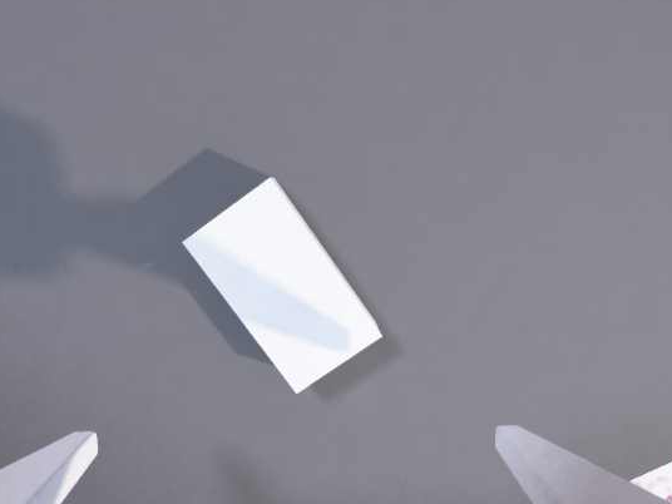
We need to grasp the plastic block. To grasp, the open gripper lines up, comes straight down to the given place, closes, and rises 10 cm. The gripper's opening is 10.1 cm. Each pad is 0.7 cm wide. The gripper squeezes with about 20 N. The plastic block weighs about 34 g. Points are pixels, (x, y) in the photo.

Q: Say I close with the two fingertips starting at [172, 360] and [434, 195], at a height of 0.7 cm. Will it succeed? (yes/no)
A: yes
